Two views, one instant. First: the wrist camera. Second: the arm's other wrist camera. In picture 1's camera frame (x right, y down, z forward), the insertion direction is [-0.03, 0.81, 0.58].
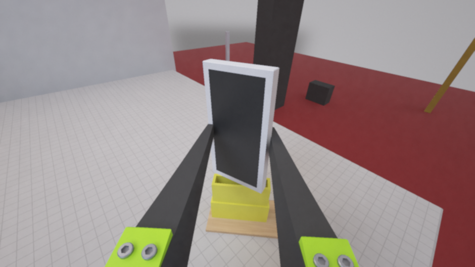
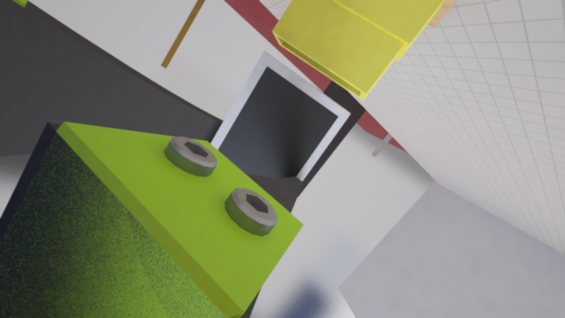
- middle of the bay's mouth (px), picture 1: (241,181)
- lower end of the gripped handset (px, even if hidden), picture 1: (237,179)
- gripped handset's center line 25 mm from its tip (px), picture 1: (238,159)
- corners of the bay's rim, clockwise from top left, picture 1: (216,175), (267,179), (268,187), (214,182)
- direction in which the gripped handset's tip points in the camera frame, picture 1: [0.00, 0.85, 0.53]
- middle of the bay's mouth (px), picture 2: (318,66)
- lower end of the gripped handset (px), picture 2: (308,83)
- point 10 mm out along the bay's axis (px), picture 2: (307,82)
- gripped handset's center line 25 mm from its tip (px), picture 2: (282,124)
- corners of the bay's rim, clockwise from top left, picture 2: (277,36), (361,91), (359,96), (281,45)
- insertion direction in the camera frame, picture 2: [0.59, -0.79, -0.17]
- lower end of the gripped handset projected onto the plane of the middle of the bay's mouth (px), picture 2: (322,64)
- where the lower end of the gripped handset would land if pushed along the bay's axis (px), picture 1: (237,186)

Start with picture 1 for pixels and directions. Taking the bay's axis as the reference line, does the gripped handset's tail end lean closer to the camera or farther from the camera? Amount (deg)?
3° farther

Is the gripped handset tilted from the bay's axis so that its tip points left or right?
right

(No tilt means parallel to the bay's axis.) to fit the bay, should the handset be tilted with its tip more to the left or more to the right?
left

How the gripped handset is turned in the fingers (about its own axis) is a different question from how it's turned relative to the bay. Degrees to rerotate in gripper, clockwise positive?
-29°

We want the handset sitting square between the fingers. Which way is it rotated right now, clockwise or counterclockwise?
Right now it's rotated clockwise, by 29°.

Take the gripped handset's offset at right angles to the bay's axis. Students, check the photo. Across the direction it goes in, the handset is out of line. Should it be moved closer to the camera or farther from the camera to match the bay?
Farther

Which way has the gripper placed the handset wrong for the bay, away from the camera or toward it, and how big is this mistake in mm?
Toward the camera, 7.6 mm.

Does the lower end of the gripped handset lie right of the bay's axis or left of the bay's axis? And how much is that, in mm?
3.6 mm left

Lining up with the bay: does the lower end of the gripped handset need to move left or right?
right

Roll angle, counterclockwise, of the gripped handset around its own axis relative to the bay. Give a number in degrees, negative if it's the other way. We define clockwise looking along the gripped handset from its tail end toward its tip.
-26

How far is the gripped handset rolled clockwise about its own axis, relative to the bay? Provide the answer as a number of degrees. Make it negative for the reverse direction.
26
